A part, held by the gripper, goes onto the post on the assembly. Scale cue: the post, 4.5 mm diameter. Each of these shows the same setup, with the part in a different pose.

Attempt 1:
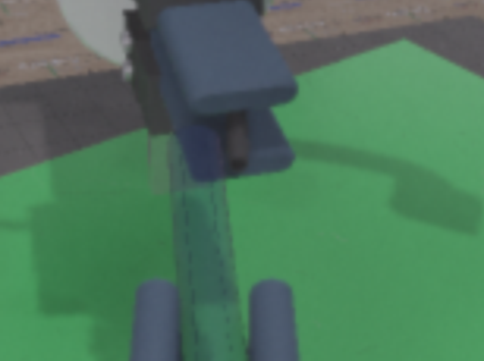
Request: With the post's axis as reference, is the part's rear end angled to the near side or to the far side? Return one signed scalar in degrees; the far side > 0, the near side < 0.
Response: 7
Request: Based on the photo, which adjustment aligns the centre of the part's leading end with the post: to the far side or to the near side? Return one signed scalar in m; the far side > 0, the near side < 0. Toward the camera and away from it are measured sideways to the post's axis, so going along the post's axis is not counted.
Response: 0.0066
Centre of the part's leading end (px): [193, 144]
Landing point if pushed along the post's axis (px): [193, 135]

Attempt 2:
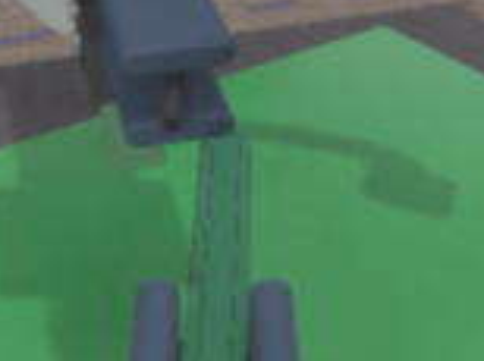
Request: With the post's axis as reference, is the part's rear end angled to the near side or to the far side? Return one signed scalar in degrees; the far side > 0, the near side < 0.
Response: 6
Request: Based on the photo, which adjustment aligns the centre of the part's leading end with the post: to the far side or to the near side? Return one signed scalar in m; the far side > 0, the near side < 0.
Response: -0.0040
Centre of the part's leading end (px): [226, 147]
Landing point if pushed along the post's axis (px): [226, 145]

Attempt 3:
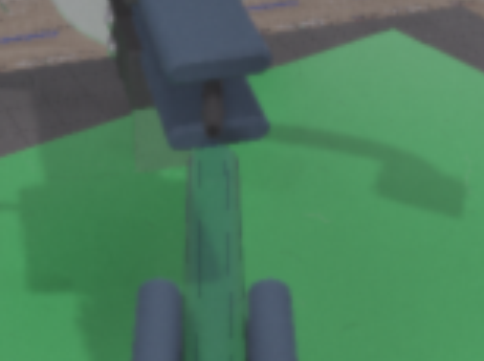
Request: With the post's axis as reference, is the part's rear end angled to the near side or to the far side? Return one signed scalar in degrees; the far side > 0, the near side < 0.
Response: 0
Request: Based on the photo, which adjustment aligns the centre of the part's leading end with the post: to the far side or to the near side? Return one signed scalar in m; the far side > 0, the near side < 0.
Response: 0.0000
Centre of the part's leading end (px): [213, 163]
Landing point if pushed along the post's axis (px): [213, 131]

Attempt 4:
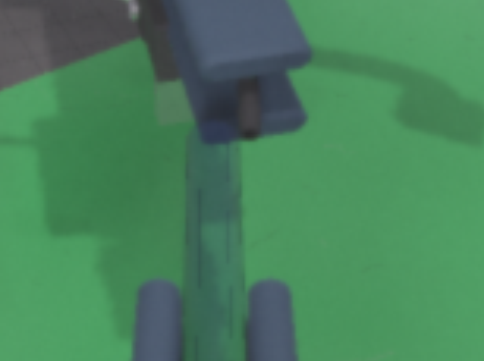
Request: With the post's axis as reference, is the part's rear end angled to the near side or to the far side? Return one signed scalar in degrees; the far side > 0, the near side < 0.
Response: 0
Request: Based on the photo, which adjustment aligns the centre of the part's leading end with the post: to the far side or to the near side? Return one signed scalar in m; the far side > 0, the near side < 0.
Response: 0.0014
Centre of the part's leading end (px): [213, 139]
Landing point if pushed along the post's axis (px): [213, 129]

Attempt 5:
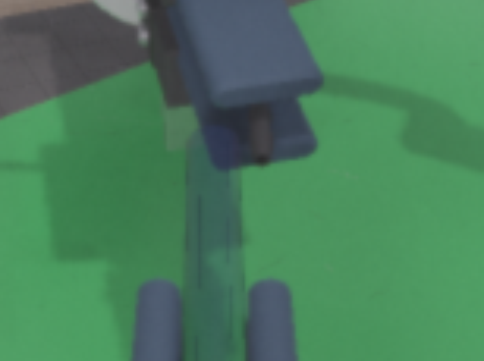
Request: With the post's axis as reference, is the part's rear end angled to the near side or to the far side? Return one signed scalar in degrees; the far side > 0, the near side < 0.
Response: 0
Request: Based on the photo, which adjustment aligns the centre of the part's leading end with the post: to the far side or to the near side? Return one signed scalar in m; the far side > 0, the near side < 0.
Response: 0.0045
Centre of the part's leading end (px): [213, 143]
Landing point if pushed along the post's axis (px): [213, 143]

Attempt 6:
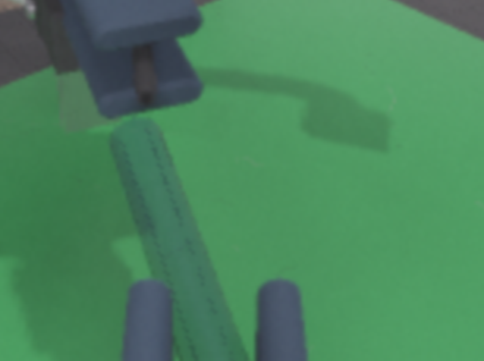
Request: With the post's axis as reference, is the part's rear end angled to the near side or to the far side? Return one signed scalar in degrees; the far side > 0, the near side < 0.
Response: 8
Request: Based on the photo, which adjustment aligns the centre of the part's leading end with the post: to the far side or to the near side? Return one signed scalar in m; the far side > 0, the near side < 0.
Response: 0.0000
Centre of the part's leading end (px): [134, 135]
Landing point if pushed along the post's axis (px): [132, 99]

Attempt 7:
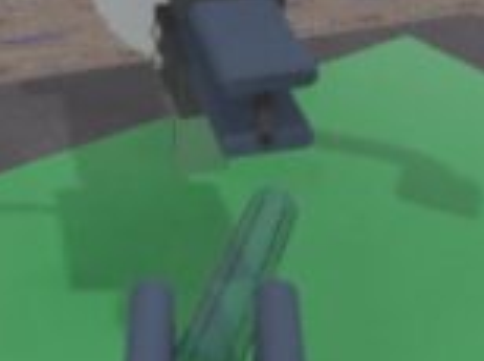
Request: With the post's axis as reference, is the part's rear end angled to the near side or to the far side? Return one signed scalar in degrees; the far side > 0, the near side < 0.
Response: -15
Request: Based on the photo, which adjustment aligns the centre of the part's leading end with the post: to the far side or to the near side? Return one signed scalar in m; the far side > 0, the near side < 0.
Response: 0.0018
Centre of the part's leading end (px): [272, 209]
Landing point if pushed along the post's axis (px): [266, 132]

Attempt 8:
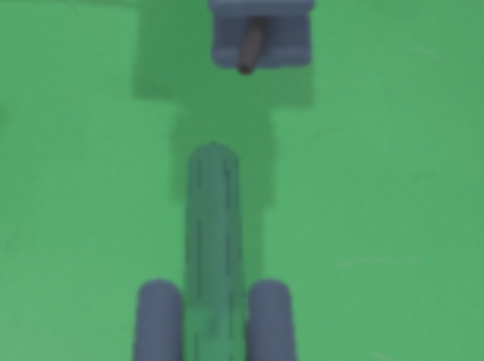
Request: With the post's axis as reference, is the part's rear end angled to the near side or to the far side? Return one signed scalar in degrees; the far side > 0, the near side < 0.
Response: -21
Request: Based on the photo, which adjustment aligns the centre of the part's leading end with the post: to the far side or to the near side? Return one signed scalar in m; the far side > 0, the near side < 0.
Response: 0.0030
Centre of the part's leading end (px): [213, 163]
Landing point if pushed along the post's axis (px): [243, 59]
